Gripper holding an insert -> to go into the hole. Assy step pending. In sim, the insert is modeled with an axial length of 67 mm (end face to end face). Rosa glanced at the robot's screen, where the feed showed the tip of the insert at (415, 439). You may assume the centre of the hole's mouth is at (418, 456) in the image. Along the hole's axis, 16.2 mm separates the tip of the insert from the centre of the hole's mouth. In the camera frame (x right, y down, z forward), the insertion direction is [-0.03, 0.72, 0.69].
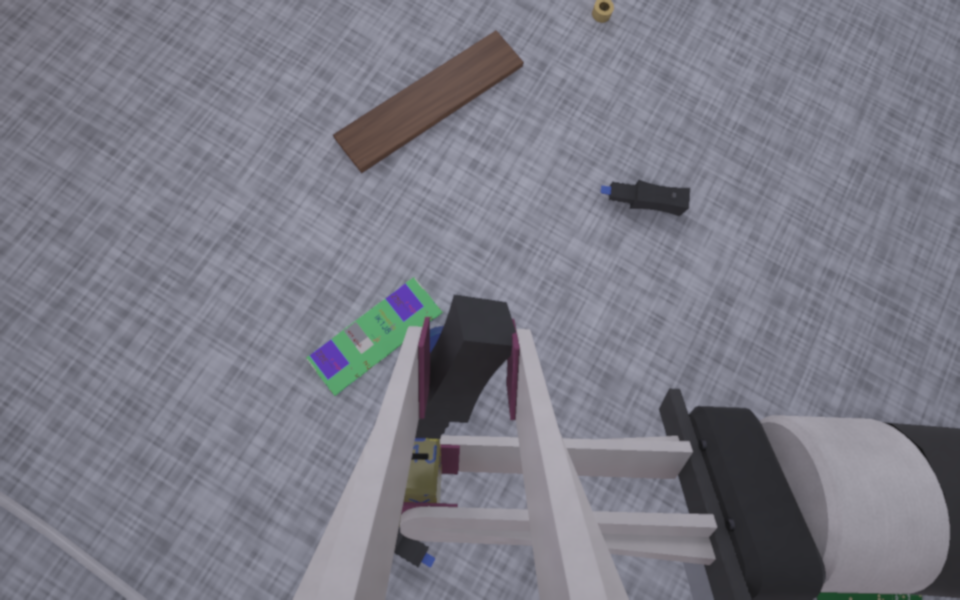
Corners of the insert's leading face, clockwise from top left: (408, 437), (422, 438), (423, 441), (408, 441)
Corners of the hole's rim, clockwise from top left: (409, 453), (428, 453), (428, 459), (409, 459)
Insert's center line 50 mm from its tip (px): (465, 356)
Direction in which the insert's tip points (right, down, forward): [-0.38, 0.68, 0.63]
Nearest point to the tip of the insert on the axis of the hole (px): (416, 433)
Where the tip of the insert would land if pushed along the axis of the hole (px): (418, 462)
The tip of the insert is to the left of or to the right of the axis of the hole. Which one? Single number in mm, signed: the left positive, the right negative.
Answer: 0
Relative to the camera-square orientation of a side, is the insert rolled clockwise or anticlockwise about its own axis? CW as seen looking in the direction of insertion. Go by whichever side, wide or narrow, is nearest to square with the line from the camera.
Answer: Anticlockwise
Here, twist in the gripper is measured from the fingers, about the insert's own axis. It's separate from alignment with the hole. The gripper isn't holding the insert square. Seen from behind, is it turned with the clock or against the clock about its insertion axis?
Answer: It's turned against the clock.
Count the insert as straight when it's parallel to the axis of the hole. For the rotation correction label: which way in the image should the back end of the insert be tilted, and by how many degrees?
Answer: Left, 20°
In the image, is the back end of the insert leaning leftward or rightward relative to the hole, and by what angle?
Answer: Rightward, 20°
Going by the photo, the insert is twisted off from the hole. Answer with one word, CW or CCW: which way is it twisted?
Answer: CCW
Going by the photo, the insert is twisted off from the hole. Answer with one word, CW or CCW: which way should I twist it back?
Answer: CW
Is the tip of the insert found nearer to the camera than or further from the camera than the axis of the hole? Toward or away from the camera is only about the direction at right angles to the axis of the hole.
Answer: Nearer
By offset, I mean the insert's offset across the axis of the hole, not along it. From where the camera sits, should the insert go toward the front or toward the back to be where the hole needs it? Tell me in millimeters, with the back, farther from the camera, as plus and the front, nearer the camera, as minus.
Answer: +2 mm
